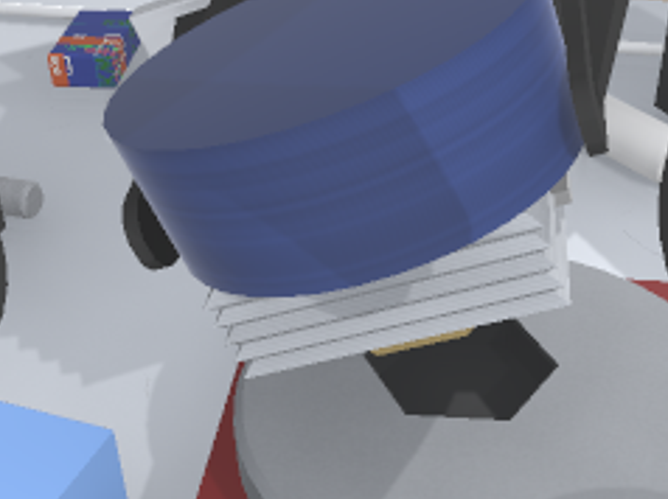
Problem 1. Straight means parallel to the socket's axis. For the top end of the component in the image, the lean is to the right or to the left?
left

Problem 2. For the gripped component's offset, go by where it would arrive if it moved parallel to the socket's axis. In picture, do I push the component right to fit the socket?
Yes

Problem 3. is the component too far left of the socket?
yes

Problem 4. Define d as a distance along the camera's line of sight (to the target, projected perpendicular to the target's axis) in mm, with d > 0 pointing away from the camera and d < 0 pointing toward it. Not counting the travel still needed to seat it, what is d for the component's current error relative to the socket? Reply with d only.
-4.1

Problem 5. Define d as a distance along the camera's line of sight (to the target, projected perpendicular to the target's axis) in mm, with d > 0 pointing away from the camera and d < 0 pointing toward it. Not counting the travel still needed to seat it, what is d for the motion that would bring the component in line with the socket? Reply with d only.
4.1
